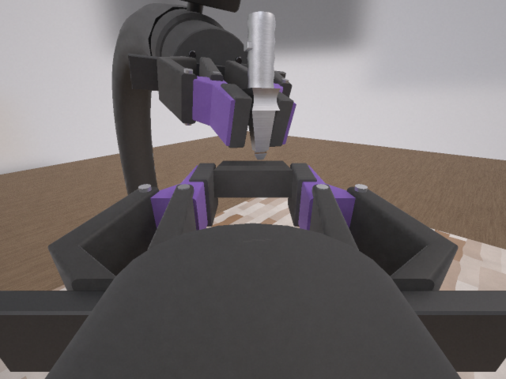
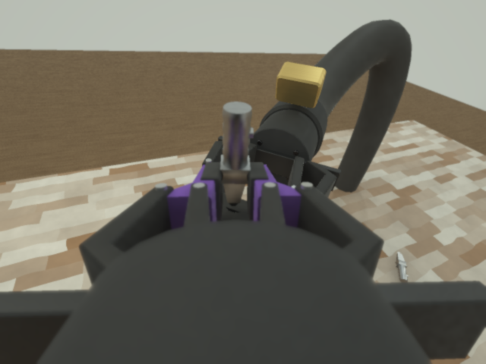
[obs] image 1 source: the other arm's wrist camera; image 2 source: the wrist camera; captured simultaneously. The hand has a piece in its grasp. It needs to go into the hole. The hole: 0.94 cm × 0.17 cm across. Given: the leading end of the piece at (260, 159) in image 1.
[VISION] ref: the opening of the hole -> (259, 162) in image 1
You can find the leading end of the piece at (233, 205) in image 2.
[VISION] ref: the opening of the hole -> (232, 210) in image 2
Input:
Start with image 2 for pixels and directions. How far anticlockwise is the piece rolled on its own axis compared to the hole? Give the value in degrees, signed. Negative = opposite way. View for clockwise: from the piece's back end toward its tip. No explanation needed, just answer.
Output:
25
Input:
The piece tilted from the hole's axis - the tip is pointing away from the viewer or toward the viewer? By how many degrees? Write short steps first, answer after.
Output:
If it were straight, the piece would be seen about 36° from end-on
It's seen about 40° from end-on
Its back end leans 40 - 36 = 4° away from the viewer, so its tip points toward the viewer
Final answer: 4 degrees toward
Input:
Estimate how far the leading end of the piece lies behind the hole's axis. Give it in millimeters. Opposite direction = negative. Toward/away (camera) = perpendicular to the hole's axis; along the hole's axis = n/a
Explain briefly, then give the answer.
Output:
Image 2: tip at (233, 205), hole at (232, 210)
Image 1: tip at (260, 159), hole at (259, 162)
Let g be the gap along the axis, d the offset away from image 2's camera, and s the offset to the right in image 2
s ≈ 0.8 mm
In image 2 it looks 2.8 mm out along the axis: 0.58 g + 0.82 d = 2.8
In image 1 it looks 1.7 mm out along the axis: 0.99 g - 0.12 d - 0.06 s = 1.7
Solving: g = 2.0 mm, d = 2.0 mm
Final answer: 2.0
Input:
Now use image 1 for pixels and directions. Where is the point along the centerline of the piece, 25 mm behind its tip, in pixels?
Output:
(260, 109)
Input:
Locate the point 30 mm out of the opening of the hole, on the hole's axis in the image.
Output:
(260, 103)
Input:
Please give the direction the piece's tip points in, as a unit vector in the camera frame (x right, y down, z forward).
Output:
[0.00, 0.95, 0.32]
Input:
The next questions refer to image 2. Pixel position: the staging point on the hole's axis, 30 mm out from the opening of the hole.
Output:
(231, 176)
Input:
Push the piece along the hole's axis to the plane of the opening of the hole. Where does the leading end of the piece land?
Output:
(233, 207)
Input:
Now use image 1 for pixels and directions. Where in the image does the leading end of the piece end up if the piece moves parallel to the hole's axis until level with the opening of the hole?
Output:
(260, 163)
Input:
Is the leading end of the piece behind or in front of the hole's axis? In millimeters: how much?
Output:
2.2 mm in front
